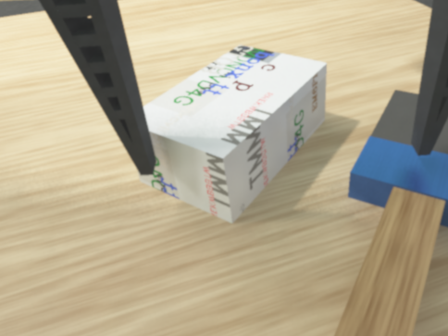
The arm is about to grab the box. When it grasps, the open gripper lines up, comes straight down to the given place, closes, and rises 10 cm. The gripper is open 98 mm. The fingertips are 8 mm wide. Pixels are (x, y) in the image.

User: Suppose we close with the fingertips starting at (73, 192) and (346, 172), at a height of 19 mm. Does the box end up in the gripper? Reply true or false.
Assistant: false
